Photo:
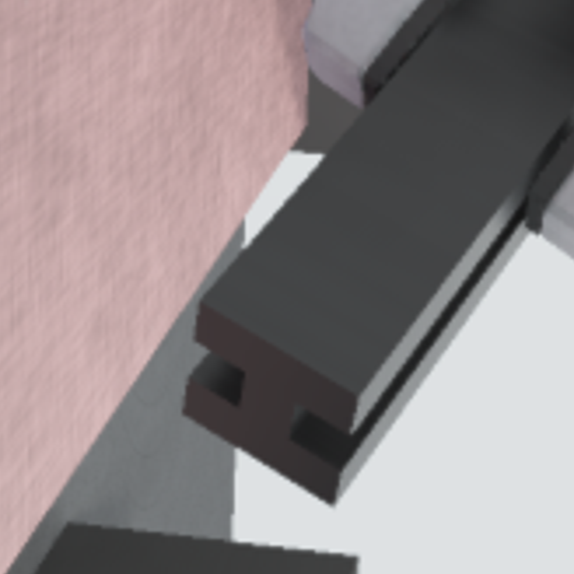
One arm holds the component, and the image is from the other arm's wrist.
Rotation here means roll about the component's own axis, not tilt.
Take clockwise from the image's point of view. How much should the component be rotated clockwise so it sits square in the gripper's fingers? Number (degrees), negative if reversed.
5

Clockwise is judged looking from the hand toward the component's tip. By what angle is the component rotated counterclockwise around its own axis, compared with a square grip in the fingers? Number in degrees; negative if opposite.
-5

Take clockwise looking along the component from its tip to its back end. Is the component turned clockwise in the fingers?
No
